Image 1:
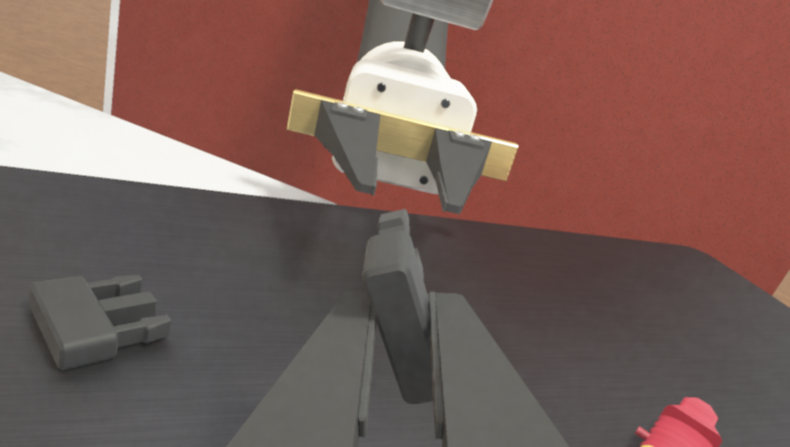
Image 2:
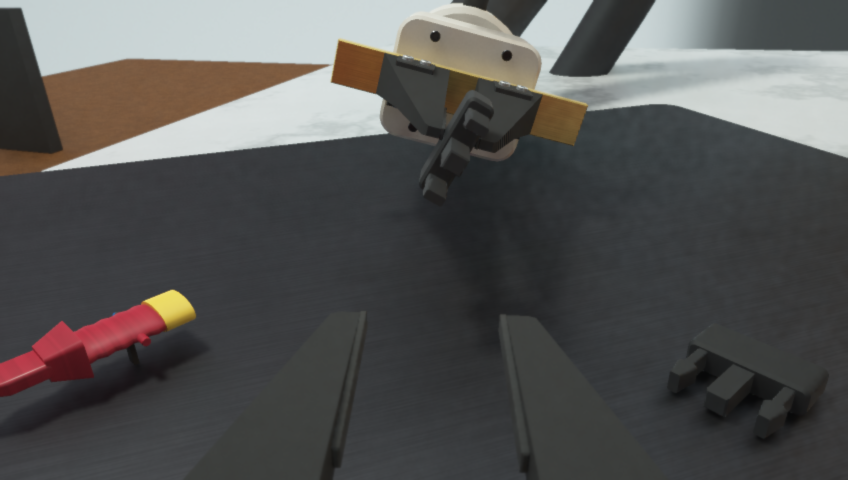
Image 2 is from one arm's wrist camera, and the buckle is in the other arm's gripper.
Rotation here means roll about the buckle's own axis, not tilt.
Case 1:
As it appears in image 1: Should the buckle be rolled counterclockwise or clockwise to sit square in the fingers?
clockwise

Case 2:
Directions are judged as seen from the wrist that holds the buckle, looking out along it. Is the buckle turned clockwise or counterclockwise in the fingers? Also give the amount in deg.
counterclockwise, 16°

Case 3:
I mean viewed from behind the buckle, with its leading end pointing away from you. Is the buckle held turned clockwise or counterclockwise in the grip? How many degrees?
counterclockwise, 16°

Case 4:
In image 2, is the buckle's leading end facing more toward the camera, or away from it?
toward
